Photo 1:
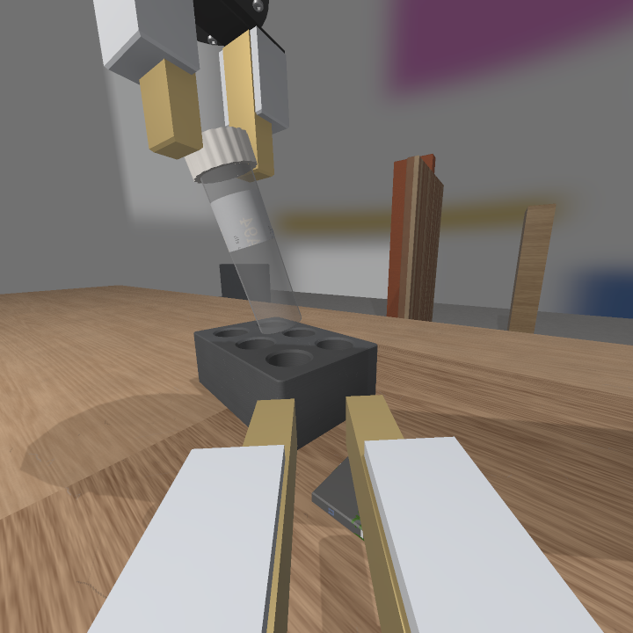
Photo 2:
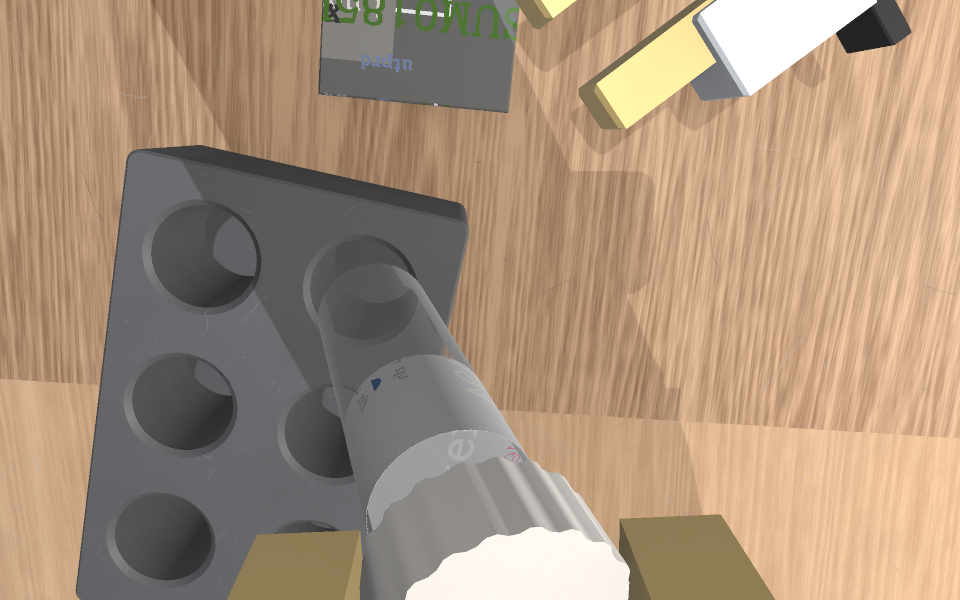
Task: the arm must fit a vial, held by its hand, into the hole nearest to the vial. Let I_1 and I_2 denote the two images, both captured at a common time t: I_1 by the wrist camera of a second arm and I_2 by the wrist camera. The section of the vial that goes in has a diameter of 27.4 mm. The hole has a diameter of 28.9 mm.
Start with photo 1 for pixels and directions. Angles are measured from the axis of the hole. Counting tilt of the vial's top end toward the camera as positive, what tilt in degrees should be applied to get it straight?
-5°
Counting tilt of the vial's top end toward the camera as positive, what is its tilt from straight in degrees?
5°
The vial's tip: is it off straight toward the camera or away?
Away, by 5°.
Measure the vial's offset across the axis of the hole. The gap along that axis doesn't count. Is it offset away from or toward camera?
Toward
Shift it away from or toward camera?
Away
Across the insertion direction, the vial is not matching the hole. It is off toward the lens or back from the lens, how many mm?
Toward the lens, 4 mm.
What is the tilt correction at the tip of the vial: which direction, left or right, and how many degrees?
Left, 17°
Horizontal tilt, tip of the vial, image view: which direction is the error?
Right
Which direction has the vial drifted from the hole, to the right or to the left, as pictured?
It has drifted to the left.
